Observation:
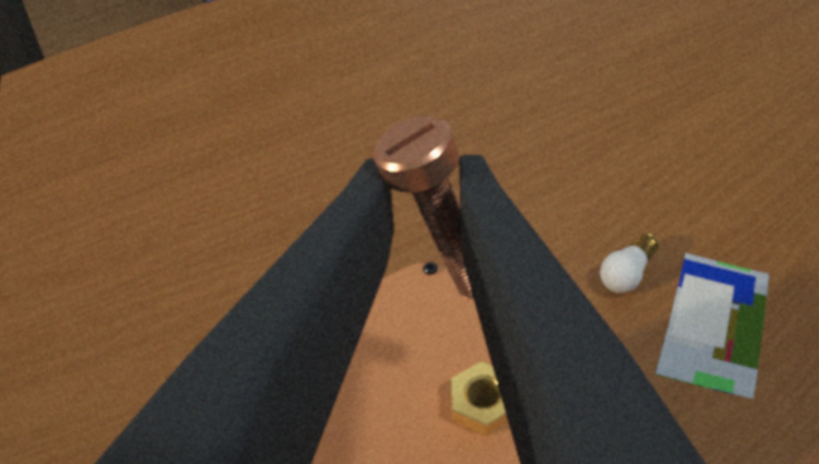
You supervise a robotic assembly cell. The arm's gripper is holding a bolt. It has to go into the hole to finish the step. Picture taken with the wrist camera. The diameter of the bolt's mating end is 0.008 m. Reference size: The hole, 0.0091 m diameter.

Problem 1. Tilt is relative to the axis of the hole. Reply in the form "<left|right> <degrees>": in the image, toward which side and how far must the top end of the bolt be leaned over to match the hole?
right 15
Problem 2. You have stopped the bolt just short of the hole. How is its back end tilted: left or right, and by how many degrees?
Left, 15°
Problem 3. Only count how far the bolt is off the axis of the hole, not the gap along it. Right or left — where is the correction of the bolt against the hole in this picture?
Right
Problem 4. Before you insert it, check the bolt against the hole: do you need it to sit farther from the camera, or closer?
Closer
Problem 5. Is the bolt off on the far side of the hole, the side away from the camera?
Yes
